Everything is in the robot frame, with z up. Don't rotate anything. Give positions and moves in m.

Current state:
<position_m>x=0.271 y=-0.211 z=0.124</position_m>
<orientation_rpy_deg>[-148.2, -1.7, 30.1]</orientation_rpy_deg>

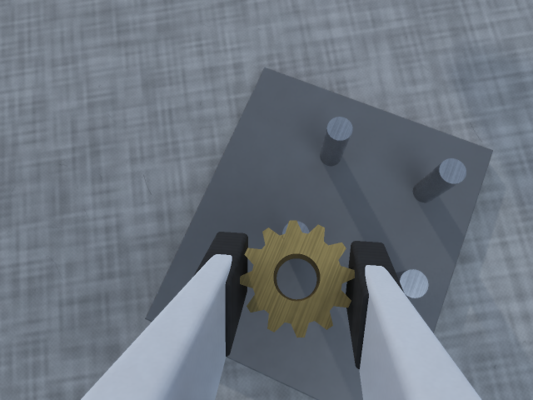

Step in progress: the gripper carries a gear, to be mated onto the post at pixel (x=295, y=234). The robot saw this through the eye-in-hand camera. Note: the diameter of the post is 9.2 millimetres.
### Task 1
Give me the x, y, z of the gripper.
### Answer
x=0.271 y=-0.211 z=0.124

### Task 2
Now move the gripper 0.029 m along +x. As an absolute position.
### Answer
x=0.300 y=-0.211 z=0.124
